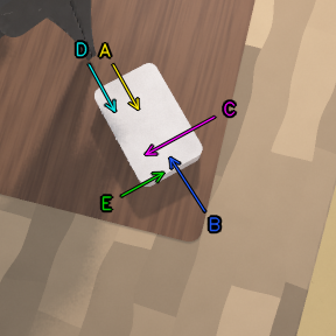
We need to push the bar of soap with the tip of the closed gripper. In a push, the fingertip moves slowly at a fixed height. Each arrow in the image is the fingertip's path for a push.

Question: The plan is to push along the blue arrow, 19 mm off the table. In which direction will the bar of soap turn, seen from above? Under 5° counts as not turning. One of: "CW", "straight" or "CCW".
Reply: straight
